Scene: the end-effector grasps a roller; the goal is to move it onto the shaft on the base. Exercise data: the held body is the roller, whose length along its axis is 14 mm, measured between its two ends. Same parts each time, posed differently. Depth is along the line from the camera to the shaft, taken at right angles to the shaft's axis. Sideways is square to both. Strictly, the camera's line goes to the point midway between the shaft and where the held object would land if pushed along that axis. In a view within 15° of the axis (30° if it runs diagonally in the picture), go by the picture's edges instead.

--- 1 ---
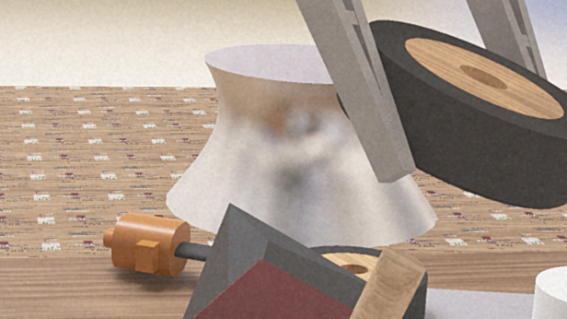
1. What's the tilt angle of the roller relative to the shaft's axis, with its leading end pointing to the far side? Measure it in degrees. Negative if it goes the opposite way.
0

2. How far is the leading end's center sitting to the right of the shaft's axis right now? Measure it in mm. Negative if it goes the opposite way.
-2

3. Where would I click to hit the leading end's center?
(450, 144)

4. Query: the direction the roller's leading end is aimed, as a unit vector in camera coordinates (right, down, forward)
[-0.35, 0.88, 0.33]

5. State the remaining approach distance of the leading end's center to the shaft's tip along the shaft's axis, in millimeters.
24 mm

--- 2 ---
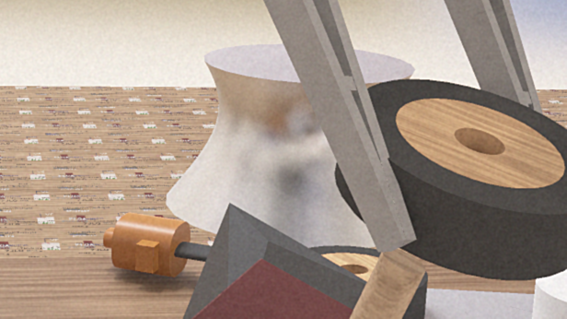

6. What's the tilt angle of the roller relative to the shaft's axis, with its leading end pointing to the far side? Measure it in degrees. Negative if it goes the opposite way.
+9

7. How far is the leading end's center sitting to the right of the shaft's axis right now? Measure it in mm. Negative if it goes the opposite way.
+4

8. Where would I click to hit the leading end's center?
(455, 206)

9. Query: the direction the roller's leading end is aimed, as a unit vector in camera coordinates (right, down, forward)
[-0.20, 0.87, 0.44]

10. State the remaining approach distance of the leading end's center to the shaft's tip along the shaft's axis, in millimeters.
15 mm

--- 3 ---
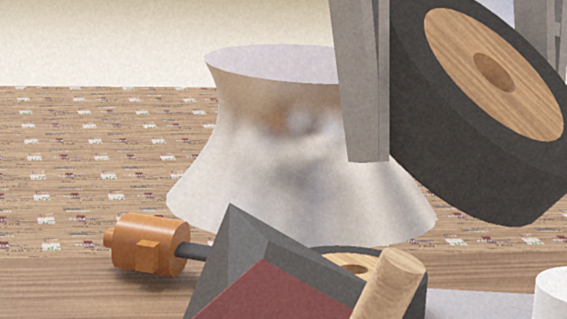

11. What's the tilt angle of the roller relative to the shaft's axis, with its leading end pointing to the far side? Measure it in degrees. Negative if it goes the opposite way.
+10

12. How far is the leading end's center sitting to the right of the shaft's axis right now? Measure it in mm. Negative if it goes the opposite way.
-5

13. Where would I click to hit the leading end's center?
(440, 125)

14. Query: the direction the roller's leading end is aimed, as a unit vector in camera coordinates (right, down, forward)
[-0.54, 0.66, 0.53]

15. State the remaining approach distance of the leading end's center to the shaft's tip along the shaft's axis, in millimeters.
29 mm

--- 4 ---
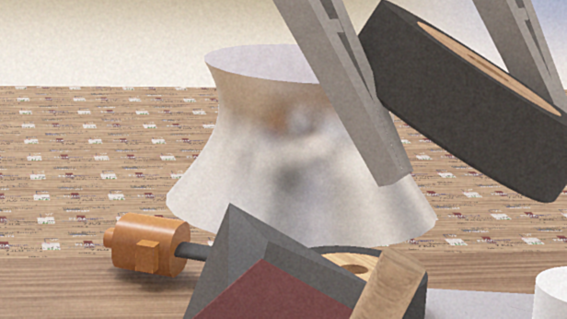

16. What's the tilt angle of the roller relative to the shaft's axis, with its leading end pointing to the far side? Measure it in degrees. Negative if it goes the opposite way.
-9

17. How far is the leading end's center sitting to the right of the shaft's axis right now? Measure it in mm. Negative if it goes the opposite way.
-4

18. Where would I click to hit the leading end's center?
(444, 131)

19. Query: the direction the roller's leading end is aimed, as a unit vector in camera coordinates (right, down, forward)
[-0.52, 0.83, 0.21]

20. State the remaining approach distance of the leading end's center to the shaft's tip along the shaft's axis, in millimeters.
26 mm

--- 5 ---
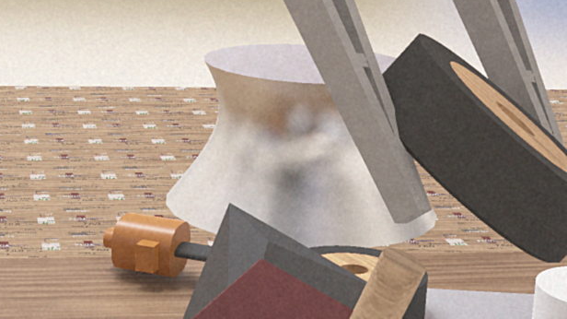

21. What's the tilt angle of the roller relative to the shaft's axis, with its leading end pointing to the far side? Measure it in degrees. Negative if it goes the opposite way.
-7

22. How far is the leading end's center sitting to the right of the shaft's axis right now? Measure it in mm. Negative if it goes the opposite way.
+2

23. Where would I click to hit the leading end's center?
(461, 174)

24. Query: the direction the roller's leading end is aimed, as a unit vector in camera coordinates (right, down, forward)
[-0.62, 0.73, 0.27]

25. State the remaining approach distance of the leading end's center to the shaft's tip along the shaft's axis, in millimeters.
20 mm

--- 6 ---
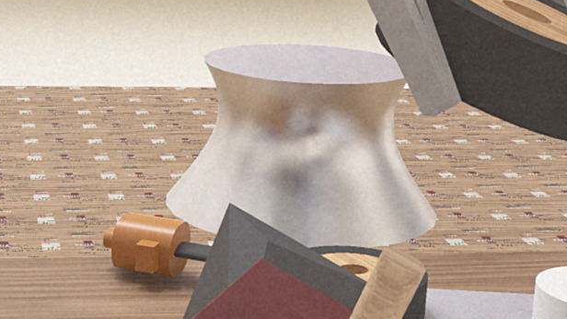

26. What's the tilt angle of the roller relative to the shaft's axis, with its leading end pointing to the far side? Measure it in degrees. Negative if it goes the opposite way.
0

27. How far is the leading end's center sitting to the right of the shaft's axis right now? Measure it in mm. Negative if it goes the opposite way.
0

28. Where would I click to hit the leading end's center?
(492, 82)

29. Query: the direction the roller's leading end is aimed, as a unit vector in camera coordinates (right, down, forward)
[-0.35, 0.88, 0.33]

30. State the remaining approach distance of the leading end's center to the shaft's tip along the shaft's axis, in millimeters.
38 mm
